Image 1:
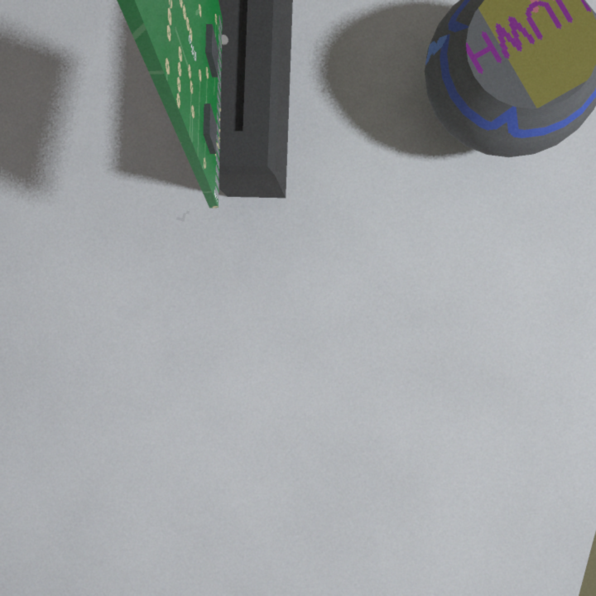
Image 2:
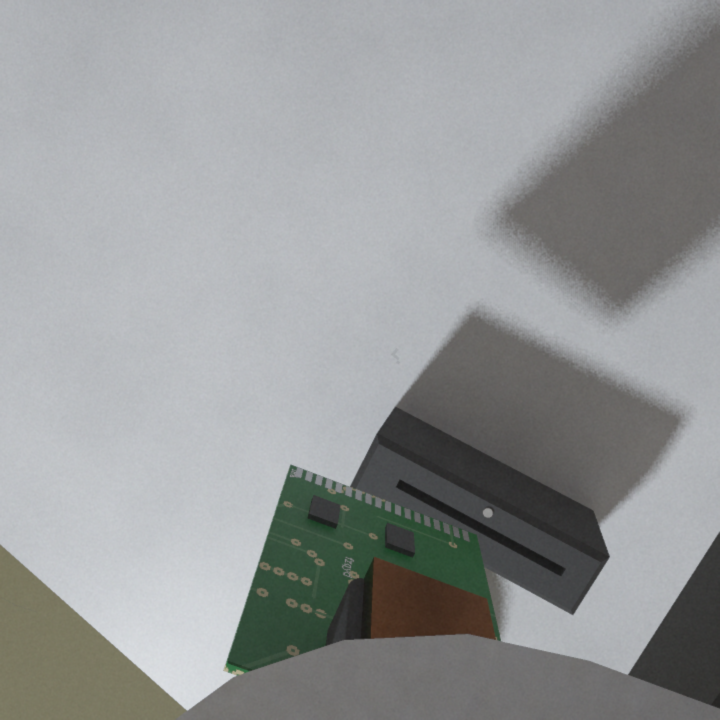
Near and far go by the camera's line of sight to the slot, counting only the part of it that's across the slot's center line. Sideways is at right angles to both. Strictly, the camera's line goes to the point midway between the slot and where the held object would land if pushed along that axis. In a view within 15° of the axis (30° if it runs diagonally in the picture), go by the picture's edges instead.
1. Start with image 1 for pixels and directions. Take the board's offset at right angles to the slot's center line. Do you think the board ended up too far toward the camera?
Yes

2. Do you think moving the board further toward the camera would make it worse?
Yes

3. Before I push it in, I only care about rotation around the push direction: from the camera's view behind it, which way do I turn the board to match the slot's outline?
Clockwise

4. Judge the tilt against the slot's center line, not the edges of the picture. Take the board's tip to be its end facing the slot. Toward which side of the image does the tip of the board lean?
Left

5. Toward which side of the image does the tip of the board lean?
Left

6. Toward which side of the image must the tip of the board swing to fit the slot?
Right

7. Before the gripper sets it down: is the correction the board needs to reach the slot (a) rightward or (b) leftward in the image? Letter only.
a

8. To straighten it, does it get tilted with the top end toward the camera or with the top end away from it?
Top toward
